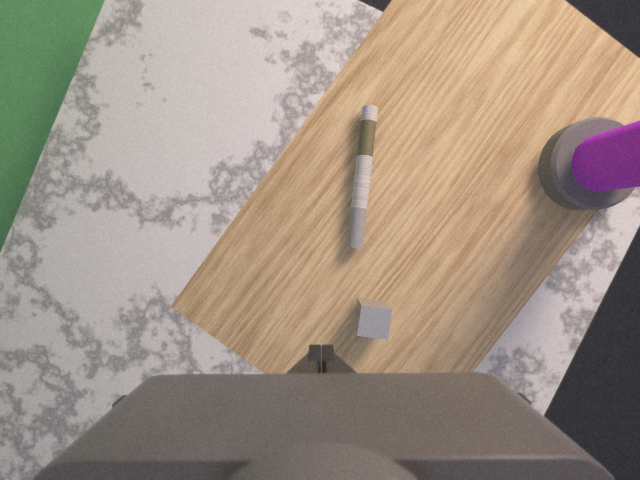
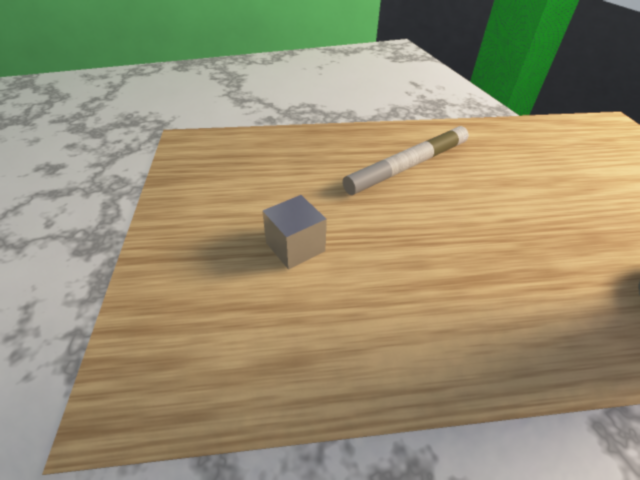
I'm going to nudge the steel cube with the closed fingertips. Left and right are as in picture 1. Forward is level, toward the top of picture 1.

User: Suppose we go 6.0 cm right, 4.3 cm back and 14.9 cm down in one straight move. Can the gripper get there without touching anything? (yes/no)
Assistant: no
